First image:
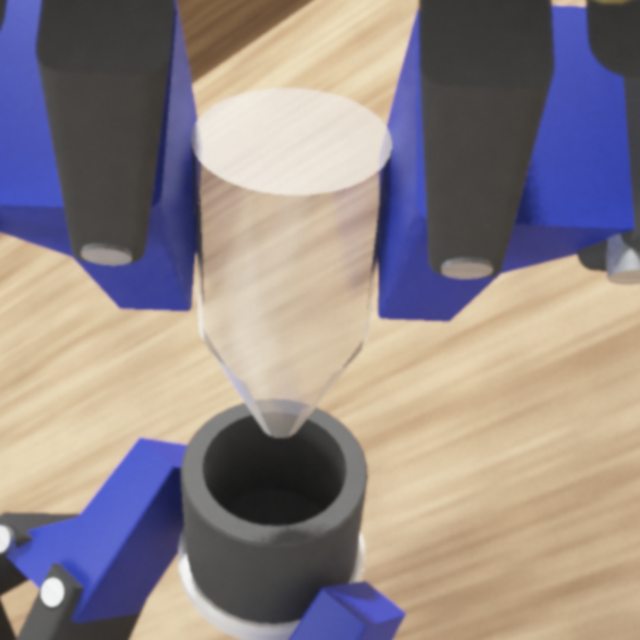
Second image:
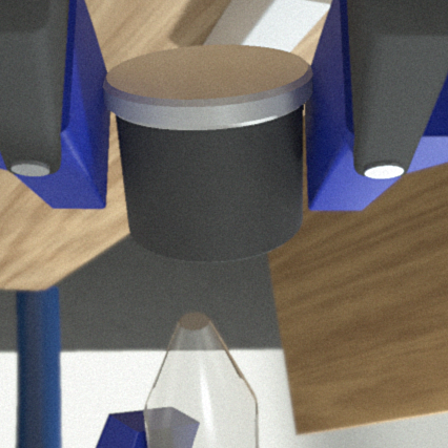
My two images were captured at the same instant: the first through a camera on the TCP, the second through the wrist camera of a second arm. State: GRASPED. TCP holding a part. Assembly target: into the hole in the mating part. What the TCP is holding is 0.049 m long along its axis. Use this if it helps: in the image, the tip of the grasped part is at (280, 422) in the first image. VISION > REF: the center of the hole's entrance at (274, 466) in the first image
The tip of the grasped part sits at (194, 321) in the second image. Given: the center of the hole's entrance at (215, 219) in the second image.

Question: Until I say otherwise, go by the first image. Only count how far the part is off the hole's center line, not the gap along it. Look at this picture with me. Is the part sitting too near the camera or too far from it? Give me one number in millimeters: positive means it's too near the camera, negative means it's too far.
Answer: +7 mm

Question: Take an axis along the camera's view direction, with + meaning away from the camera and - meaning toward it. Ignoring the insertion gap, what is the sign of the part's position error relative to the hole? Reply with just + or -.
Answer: -

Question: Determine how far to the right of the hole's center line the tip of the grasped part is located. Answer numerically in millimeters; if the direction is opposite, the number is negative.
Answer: 1
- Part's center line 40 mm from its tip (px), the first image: (289, 199)
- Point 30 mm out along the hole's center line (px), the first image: (279, 334)
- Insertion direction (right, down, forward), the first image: [-0.03, 0.75, 0.66]
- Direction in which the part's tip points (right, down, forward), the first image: [-0.03, 0.75, 0.66]
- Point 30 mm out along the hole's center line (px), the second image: (223, 353)
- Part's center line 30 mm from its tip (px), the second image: (203, 441)
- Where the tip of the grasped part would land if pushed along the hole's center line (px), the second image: (187, 233)
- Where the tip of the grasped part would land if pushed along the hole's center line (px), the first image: (277, 499)

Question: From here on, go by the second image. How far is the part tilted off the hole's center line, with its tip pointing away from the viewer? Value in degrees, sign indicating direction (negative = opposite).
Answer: 0.0

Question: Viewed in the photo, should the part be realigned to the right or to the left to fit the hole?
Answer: Right

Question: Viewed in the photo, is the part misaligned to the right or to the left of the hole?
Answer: Left
